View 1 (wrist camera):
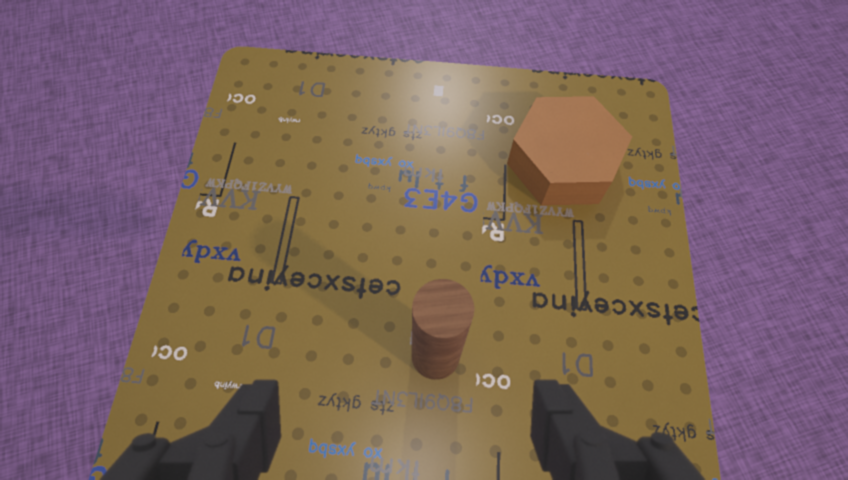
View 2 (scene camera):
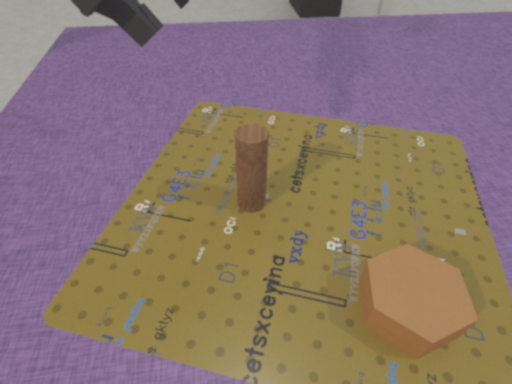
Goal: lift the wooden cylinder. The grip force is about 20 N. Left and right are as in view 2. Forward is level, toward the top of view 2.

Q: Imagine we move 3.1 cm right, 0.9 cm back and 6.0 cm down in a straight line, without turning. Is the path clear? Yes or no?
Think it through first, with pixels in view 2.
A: Path of the gripper's tip: (173, 16) to (223, 104)
Height above the table: 15.5 cm to 9.5 cm
Nothing is in the way.
Answer: Yes
